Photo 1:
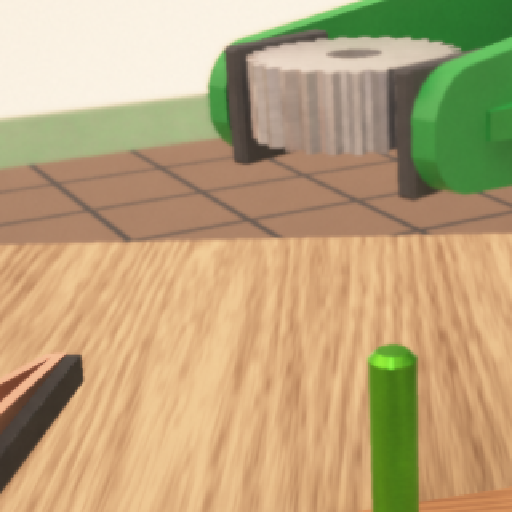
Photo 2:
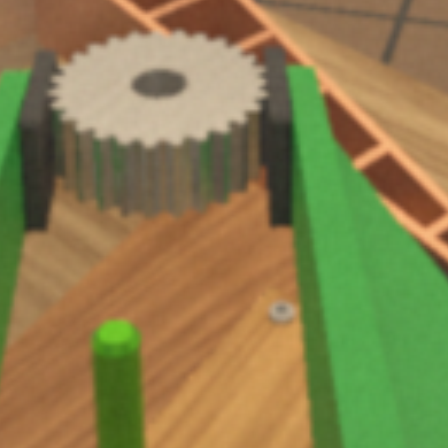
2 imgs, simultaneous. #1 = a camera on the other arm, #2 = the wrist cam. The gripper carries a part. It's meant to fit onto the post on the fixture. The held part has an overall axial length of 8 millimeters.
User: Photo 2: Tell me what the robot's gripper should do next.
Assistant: Move the part 5.7 mm left and 2.1 mm to the far side. Then push it straight on.
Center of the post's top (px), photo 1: [392, 350]
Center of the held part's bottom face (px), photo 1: [357, 130]
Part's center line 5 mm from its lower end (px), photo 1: [355, 83]
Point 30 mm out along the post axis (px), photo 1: [386, 80]
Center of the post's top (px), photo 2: [115, 331]
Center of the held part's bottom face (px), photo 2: [161, 152]
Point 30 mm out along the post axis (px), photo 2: [103, 92]
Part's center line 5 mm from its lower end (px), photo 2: [160, 110]
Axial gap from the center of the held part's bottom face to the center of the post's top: 23.8 mm
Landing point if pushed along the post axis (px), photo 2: [167, 340]
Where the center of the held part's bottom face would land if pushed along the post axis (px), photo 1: [363, 333]

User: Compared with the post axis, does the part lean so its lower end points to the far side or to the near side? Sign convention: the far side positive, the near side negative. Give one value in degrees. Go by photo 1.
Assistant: -0.1
